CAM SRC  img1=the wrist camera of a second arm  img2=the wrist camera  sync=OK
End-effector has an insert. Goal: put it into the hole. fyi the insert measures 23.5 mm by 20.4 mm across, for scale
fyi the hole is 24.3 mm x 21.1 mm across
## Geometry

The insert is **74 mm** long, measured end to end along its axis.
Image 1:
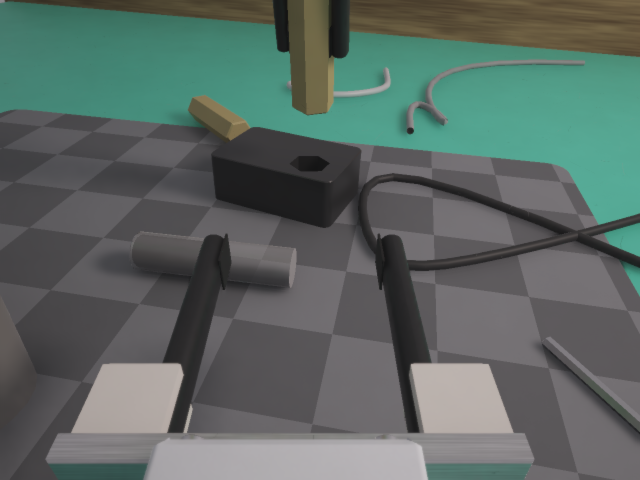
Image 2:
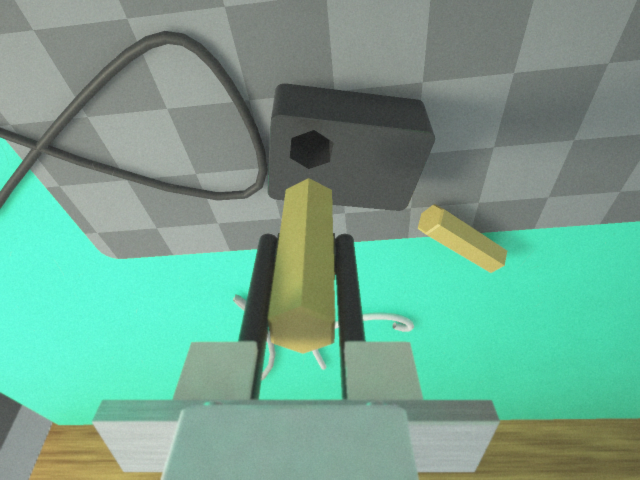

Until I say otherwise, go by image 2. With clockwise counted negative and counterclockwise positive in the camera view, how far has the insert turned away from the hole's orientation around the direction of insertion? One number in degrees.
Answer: +7.5°
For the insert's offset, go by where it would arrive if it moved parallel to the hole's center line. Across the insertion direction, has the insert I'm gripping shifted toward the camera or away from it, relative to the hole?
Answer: It has shifted away from the camera.
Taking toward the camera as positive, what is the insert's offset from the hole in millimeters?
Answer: -2.0 mm
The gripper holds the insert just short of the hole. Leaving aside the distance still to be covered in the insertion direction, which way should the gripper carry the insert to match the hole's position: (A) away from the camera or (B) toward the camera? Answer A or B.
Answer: B
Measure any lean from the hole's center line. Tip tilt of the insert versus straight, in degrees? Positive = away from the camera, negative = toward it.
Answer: +9.4°
